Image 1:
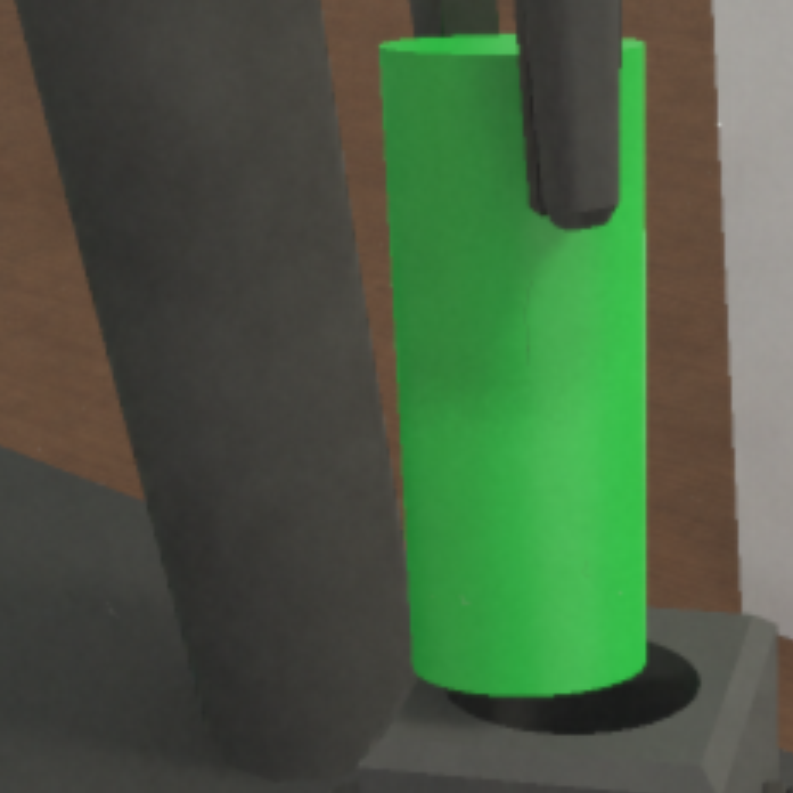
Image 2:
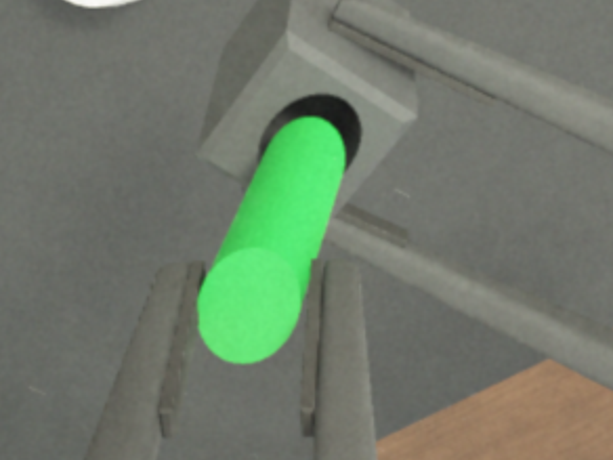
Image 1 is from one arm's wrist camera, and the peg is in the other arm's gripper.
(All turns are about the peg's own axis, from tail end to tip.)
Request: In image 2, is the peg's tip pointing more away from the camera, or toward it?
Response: away

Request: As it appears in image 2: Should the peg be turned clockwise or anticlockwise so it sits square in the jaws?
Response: anticlockwise

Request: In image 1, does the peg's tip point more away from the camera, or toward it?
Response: away

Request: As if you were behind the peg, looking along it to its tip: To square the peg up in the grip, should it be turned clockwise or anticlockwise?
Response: anticlockwise
